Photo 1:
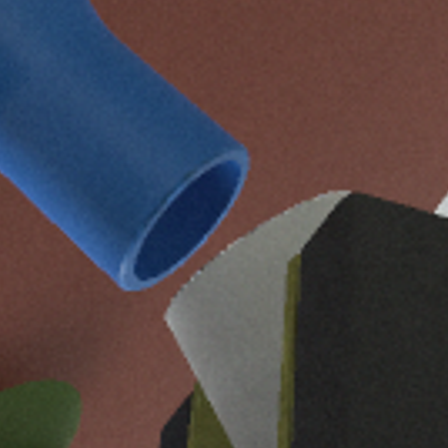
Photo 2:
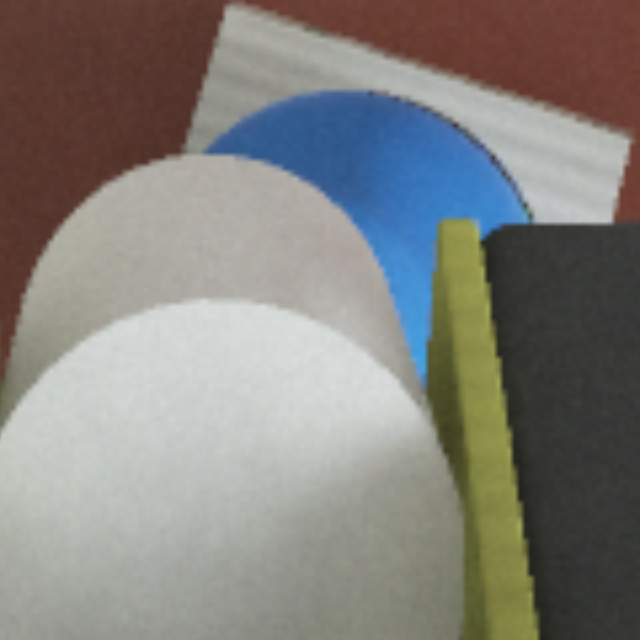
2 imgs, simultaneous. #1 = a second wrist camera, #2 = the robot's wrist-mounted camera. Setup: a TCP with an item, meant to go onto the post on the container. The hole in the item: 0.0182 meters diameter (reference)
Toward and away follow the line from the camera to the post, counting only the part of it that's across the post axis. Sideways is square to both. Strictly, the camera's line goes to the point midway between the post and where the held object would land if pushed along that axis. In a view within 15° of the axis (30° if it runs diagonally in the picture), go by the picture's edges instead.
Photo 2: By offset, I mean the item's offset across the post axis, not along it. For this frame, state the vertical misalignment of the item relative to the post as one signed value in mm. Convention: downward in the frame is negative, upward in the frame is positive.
+1 mm

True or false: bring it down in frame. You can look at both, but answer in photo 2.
True
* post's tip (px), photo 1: [189, 220]
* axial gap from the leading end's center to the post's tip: 8 mm
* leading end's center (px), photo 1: [263, 256]
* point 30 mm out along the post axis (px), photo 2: [160, 437]

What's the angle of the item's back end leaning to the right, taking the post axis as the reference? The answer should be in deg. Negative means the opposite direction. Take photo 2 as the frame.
+11

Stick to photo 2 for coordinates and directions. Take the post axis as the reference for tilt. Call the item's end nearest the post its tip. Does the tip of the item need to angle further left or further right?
Further right
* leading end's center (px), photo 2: [208, 351]
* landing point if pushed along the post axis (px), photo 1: [202, 201]
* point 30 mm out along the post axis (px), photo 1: [424, 433]
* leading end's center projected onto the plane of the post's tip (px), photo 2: [233, 336]

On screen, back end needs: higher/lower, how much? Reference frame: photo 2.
Higher, 13°

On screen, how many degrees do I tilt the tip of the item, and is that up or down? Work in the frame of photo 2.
13°, down
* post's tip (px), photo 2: [262, 362]
